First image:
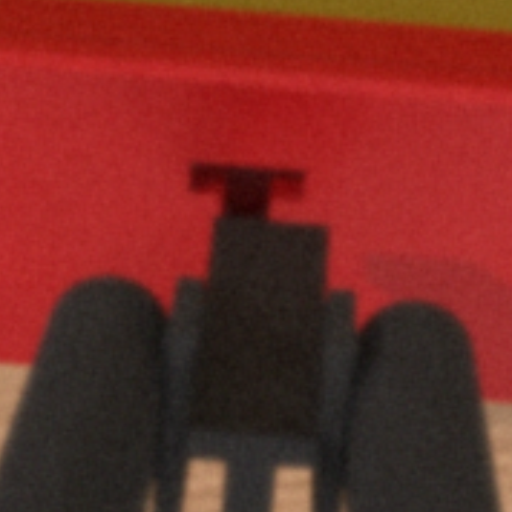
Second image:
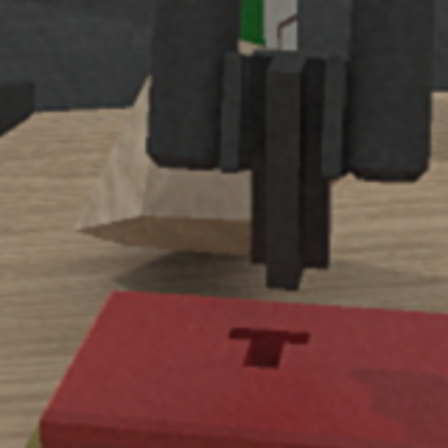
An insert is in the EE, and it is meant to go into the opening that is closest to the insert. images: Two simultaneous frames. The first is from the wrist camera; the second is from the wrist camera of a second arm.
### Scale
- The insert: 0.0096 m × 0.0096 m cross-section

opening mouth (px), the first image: (244, 213)
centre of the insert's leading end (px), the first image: (268, 266)
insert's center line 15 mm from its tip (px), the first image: (258, 381)
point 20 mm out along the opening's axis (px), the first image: (226, 357)
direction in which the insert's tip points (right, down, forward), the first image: [0.02, -0.54, 0.84]
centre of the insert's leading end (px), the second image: (287, 273)
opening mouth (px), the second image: (265, 348)
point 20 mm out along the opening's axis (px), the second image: (263, 195)
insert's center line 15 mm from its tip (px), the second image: (287, 157)
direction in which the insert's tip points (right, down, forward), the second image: [0.02, 0.97, 0.23]
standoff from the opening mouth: 0.009 m
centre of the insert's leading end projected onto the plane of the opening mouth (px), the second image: (287, 344)
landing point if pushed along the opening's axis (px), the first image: (274, 202)
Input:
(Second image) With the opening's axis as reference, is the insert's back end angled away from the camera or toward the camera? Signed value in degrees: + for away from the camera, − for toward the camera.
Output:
0
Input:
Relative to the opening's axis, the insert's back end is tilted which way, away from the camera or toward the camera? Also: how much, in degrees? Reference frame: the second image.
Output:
0°
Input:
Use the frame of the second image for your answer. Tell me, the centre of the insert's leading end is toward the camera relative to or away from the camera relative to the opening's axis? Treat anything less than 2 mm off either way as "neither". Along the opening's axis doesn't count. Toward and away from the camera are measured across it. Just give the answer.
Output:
neither
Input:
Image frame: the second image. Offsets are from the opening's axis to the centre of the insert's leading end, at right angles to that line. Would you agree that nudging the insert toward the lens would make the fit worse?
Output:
No
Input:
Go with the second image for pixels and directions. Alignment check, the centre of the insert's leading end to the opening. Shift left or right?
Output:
left
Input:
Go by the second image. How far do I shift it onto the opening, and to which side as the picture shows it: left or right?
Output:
3 mm to the left
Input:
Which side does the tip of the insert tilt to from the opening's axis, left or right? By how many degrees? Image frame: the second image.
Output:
1° left
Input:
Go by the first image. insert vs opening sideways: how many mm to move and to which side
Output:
2 mm, left
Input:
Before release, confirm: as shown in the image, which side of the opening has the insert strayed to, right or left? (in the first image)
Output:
Right
